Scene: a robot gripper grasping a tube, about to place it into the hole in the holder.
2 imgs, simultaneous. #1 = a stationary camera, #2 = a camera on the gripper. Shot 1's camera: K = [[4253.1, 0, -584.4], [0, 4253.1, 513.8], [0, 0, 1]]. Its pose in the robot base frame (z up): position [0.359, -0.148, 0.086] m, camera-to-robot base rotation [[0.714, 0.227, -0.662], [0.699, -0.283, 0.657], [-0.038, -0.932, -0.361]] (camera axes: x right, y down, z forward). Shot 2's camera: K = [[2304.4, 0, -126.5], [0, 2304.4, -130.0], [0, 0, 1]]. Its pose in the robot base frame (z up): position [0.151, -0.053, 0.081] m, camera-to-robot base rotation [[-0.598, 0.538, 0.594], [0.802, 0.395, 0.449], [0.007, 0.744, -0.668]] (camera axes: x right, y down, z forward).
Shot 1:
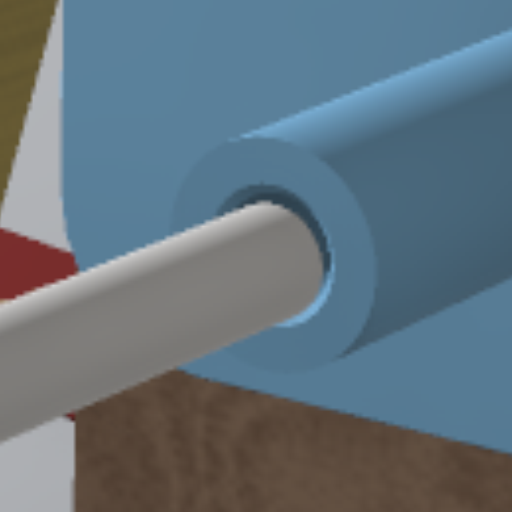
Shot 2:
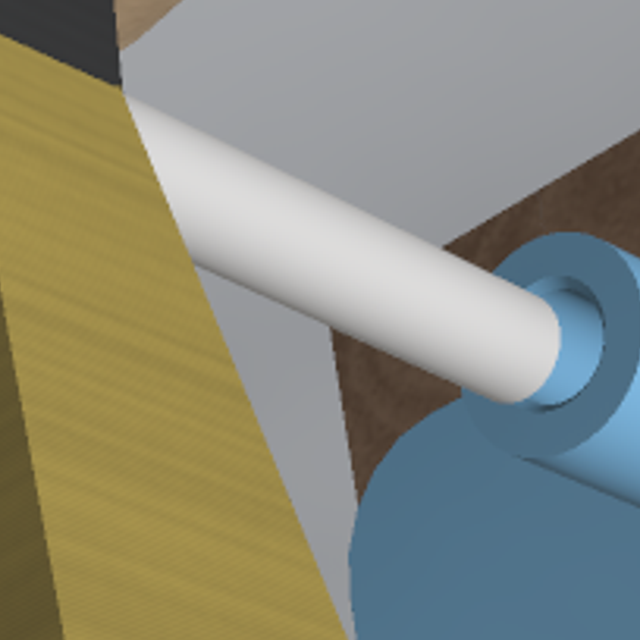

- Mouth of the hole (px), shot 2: x=548, y=343
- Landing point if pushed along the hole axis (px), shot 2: x=533, y=356
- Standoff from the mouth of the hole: 1.8 mm
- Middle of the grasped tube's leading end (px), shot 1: x=271, y=261
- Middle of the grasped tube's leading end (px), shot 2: x=514, y=347

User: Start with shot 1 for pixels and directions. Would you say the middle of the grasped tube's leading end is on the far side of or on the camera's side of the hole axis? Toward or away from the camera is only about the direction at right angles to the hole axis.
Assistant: Camera's side
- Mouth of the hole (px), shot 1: x=270, y=255
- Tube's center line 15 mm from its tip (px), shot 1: x=114, y=326
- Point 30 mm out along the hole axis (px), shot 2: x=186, y=179

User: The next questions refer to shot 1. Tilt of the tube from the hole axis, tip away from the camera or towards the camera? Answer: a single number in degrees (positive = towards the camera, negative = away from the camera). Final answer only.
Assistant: 1
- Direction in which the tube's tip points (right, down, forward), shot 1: [0.71, -0.28, 0.64]
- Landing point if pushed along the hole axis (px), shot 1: x=289, y=253
